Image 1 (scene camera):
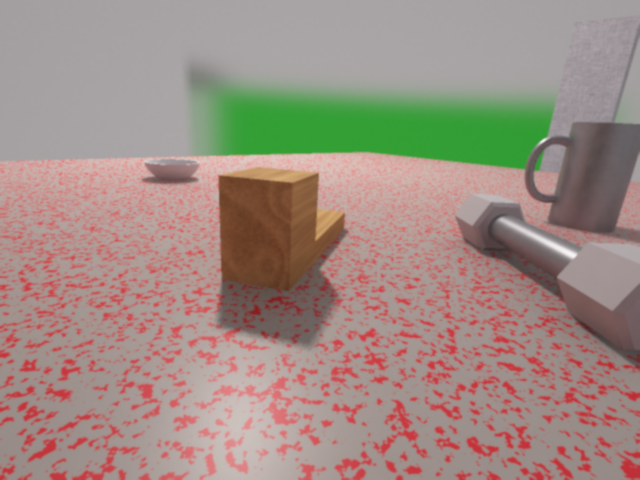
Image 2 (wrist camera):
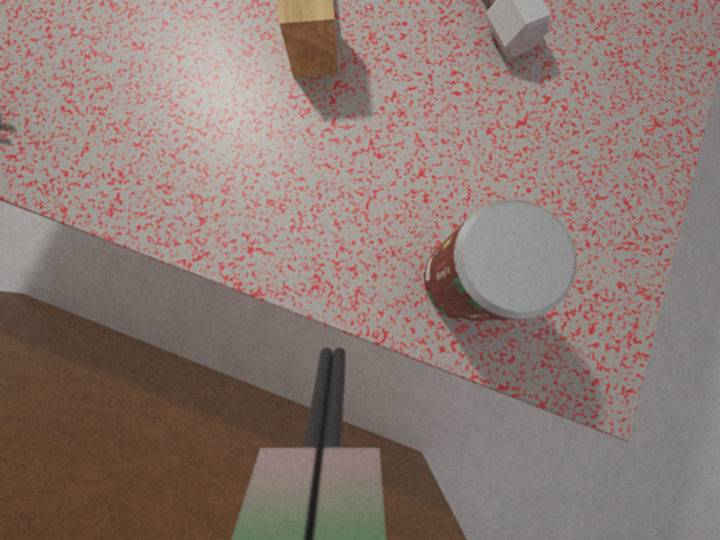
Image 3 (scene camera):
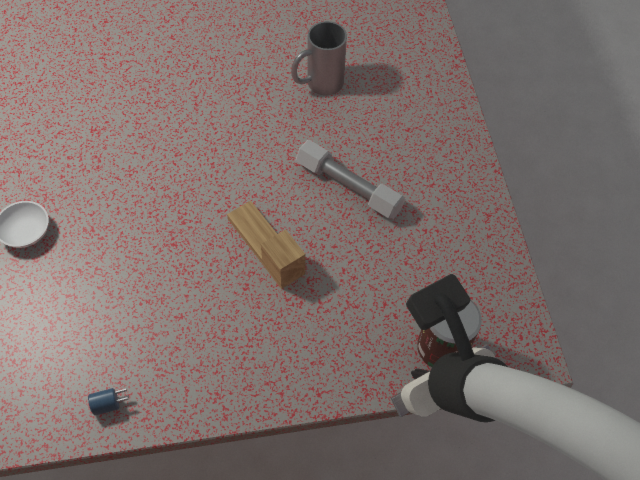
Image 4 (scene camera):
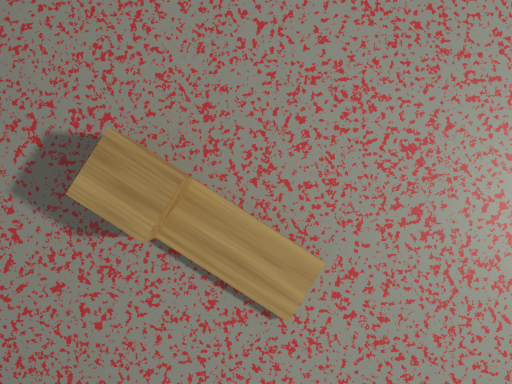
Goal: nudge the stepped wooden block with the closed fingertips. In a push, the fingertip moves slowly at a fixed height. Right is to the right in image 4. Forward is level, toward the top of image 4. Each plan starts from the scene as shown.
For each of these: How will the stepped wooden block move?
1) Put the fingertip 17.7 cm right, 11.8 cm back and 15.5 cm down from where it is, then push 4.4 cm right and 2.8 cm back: It slides along with almost no turn.
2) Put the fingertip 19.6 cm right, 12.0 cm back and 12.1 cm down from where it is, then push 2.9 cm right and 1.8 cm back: It slides along with almost no turn.
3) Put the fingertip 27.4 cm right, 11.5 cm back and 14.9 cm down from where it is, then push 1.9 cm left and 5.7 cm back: It slides, and turns counterclockwise by about 30° (seen from above).
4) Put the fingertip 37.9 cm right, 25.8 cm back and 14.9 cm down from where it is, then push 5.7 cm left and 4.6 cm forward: It slides along with almost no turn.
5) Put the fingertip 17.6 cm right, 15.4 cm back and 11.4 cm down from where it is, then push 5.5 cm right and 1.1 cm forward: It slides, and turns clockwise by about 10° (seen from above).
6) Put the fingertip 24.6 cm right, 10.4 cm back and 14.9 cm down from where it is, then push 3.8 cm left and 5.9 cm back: It slides, and turns counterclockwise by about 40° (seen from above).
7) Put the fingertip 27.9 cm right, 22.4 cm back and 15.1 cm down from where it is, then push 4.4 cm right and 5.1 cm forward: It slides, and turns counterclockwise by about 35° (seen from above).
